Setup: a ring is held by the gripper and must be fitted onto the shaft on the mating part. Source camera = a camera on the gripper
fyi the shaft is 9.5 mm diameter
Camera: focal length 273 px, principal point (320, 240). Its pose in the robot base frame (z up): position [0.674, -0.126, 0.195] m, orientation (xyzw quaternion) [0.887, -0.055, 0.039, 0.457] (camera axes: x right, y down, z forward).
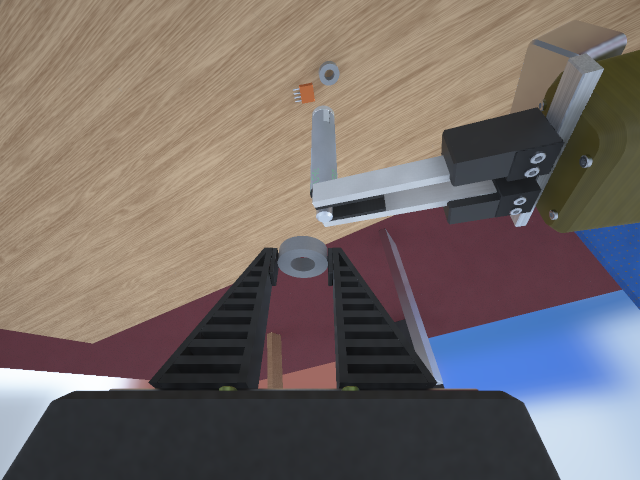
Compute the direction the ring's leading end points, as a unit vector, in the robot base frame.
[0.11, -0.08, -0.99]
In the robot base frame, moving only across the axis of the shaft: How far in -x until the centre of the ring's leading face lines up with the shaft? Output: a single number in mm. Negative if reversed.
-10.9
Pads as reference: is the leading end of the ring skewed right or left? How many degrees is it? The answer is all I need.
0°
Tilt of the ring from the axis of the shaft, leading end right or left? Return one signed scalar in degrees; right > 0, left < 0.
0
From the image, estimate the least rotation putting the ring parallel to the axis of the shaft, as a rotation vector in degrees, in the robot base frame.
[6, 0, 1]
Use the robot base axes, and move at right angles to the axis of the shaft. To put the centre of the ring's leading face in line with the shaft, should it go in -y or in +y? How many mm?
1.1 mm -y
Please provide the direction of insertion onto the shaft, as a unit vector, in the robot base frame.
[0.12, 0.02, -0.99]
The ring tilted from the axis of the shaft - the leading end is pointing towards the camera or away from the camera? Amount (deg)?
6° away
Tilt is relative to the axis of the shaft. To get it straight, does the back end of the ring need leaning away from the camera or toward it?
Away from the camera
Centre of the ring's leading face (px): (303, 251)
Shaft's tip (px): (324, 218)
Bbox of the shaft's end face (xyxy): [318, 215, 330, 222]
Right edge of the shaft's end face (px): (330, 218)
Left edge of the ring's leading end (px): (279, 250)
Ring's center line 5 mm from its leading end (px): (303, 259)
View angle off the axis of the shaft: 51°
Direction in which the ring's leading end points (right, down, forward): [0.00, -0.77, 0.64]
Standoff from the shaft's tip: 21.7 mm
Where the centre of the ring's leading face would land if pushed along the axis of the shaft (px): (304, 218)
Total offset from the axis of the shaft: 11.0 mm
